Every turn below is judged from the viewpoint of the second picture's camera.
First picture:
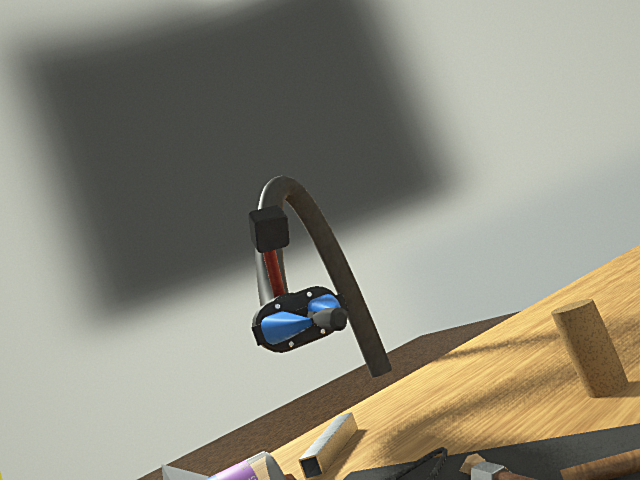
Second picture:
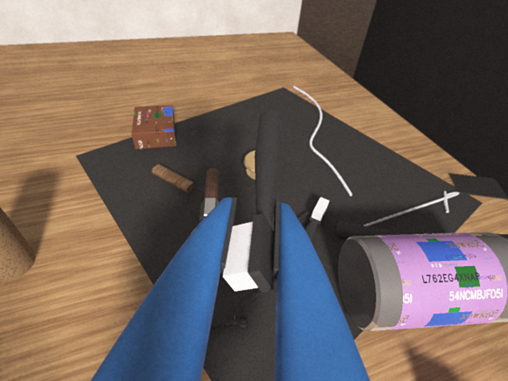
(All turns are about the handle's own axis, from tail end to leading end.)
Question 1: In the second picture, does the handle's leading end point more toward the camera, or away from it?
Away
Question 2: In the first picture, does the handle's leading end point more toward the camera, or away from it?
Toward
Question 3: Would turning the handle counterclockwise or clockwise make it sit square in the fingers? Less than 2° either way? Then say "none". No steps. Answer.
Clockwise
